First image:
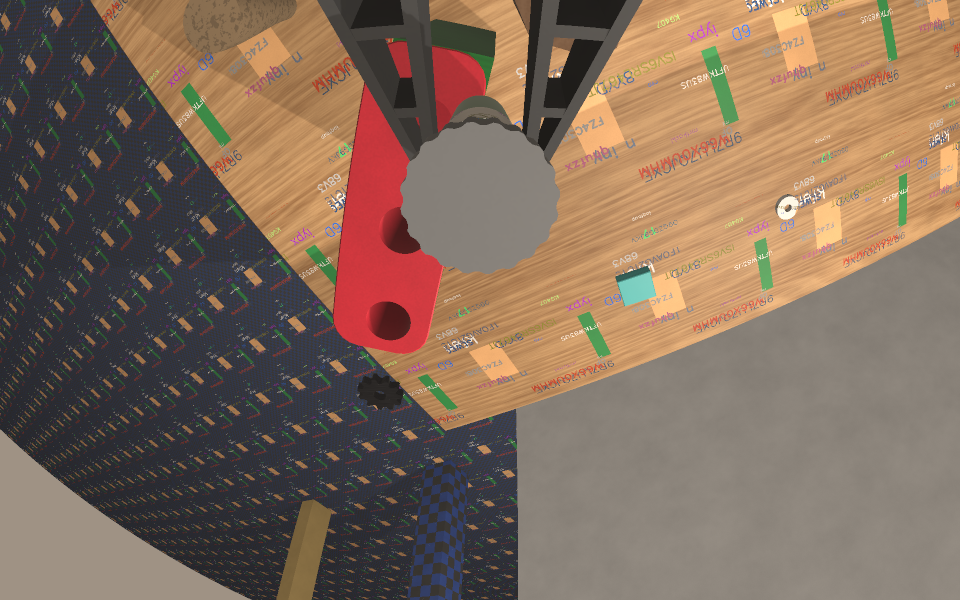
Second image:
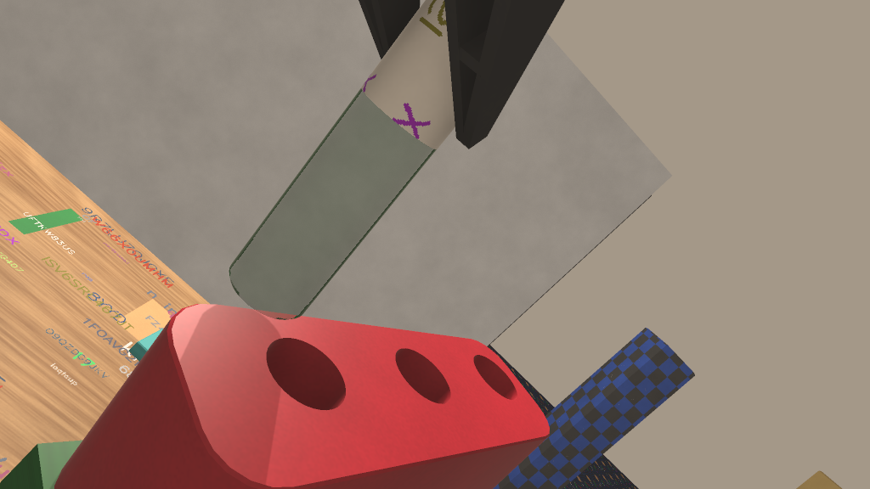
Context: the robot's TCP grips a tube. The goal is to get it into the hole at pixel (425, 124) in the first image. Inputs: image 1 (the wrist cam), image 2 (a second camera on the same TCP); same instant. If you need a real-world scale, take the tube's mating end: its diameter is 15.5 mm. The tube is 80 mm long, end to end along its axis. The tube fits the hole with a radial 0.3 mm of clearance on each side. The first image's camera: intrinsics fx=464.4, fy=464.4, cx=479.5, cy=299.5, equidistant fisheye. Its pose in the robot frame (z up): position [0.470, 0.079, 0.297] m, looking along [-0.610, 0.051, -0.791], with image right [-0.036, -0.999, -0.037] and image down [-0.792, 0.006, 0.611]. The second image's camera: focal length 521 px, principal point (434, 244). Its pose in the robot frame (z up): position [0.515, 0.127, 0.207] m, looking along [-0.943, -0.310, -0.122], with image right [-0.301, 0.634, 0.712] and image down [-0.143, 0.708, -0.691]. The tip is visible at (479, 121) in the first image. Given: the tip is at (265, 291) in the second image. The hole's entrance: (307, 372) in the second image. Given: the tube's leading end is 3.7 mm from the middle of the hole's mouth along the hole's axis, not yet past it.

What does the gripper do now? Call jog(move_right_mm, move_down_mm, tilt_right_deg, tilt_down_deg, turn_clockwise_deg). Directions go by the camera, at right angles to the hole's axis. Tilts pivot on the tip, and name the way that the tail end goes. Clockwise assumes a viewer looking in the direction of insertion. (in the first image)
jog(-16.1, 1.0, 0, 0, 0)
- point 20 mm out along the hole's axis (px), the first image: (416, 133)
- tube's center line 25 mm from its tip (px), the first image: (479, 134)
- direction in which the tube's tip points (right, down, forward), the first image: [0.00, -0.48, 0.88]
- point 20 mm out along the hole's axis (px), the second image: (377, 290)
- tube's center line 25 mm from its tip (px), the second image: (347, 186)
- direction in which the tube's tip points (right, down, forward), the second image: [-0.63, 0.73, 0.25]
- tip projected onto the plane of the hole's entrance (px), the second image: (254, 306)
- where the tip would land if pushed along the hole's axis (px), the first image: (479, 120)
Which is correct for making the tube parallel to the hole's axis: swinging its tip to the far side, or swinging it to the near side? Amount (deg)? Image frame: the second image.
0 degrees
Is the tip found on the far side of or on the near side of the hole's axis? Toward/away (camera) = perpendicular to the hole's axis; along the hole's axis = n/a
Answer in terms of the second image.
far side
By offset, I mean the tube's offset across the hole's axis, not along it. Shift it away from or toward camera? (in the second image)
Toward
